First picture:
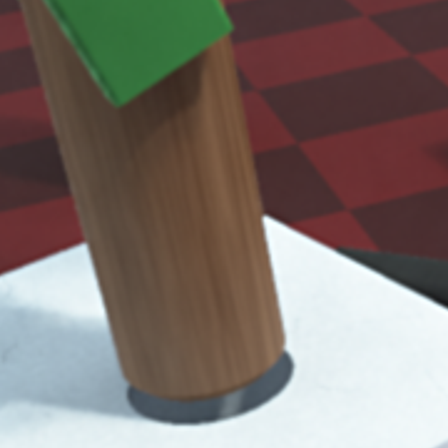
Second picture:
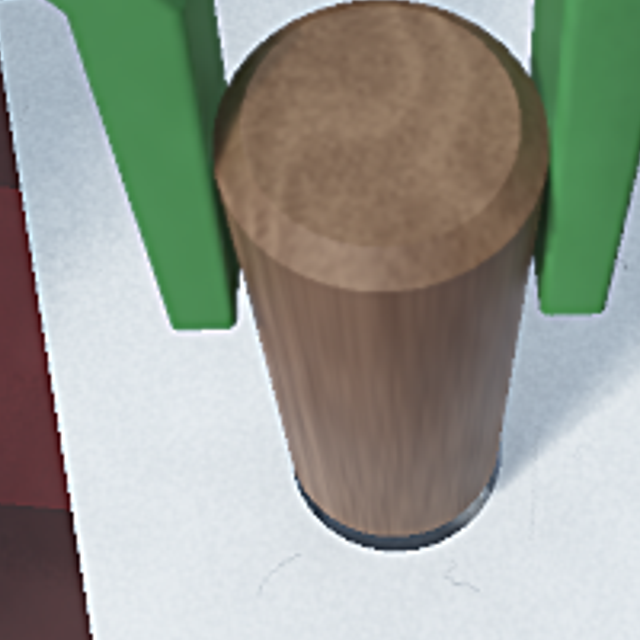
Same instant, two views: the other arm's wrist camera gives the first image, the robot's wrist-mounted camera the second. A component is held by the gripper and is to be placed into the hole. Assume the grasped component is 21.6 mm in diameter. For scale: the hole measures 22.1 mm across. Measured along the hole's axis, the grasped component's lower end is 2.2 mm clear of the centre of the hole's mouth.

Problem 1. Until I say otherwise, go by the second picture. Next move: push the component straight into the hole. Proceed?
Yes. It's lined up and straight, so push it straight in.
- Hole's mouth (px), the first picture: [210, 378]
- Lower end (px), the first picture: [206, 364]
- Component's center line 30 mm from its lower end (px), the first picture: [156, 146]
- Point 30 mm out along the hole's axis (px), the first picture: [161, 163]
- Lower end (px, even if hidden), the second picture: [394, 441]
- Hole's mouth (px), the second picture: [396, 450]
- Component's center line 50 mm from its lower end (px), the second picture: [384, 200]
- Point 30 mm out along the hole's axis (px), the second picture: [391, 333]
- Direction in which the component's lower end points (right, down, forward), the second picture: [-0.02, 0.33, 0.94]
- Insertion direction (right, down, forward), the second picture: [-0.02, 0.33, 0.94]
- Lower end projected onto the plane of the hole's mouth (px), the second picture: [394, 448]
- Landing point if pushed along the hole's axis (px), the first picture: [210, 379]

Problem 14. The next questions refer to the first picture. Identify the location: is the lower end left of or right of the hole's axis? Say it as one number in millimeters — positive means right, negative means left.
0
